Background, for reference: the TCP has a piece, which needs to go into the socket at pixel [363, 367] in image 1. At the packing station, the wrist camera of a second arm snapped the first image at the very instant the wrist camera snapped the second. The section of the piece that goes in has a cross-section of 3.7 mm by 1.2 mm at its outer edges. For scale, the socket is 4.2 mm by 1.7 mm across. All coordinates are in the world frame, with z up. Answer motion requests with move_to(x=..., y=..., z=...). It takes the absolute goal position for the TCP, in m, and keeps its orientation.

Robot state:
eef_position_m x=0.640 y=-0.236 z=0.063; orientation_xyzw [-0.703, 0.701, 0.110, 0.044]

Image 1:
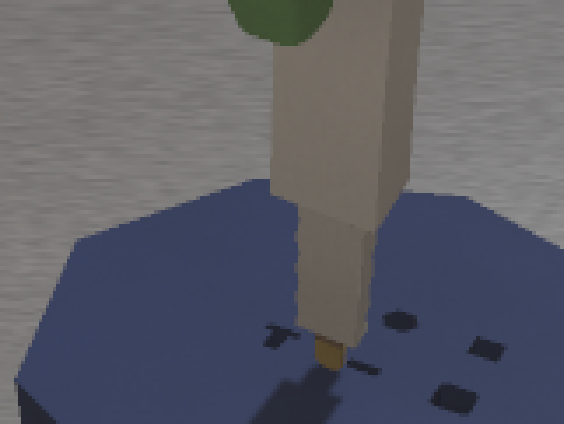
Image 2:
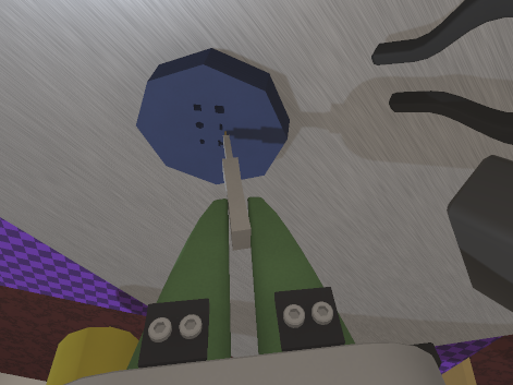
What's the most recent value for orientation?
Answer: [-0.703, 0.701, 0.110, 0.044]

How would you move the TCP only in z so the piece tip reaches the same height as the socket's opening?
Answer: move_to(x=0.640, y=-0.236, z=0.063)
